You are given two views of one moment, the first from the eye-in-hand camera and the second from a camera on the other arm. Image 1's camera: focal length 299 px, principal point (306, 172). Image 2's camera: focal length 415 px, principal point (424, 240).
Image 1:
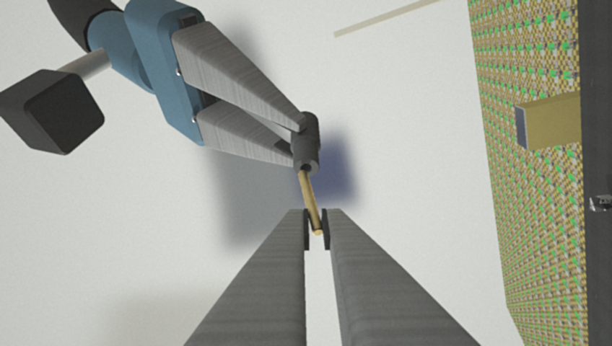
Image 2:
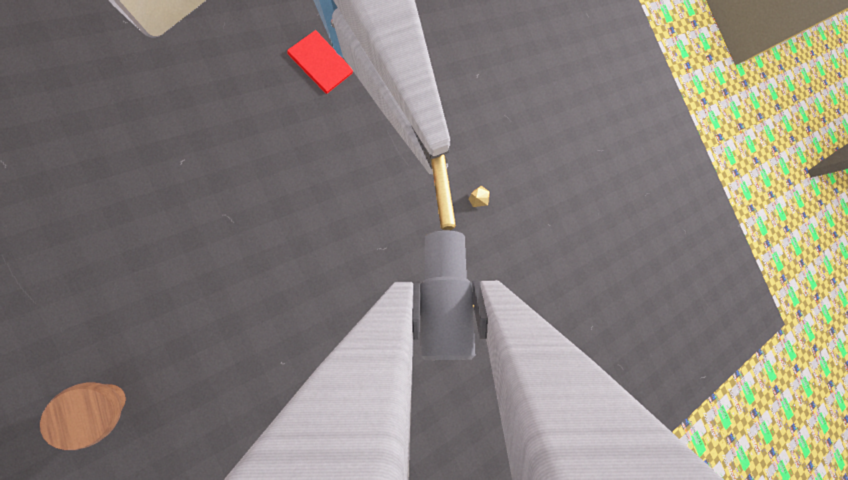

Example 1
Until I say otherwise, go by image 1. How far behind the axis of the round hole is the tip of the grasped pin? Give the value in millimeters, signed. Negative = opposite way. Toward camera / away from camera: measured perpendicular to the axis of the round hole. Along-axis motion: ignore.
1.2
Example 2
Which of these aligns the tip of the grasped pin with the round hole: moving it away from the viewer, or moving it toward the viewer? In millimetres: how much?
1.2 mm toward
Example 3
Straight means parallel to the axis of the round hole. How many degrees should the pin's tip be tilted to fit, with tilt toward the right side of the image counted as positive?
9°
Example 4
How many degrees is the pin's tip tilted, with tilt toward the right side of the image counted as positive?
-9°
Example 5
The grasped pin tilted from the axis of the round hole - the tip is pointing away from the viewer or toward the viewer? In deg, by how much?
5 deg away
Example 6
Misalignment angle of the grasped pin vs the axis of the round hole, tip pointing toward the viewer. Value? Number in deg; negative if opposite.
-5
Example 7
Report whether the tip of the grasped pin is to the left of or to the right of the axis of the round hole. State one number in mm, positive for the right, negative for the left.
-1.8
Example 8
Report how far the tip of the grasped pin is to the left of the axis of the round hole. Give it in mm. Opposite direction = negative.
1.8
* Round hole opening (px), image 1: (306, 168)
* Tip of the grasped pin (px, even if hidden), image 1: (302, 173)
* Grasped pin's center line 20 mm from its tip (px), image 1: (310, 202)
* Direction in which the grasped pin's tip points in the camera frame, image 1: [-0.18, -0.64, 0.75]
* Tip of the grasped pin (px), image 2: (448, 228)
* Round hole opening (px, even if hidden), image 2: (444, 236)
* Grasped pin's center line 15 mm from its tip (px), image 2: (442, 187)
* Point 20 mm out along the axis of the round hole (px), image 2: (442, 178)
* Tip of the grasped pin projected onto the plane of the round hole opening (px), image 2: (448, 234)
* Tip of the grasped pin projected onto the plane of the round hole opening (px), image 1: (302, 170)
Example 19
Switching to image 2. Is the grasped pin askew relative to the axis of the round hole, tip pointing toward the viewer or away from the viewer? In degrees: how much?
9 deg toward
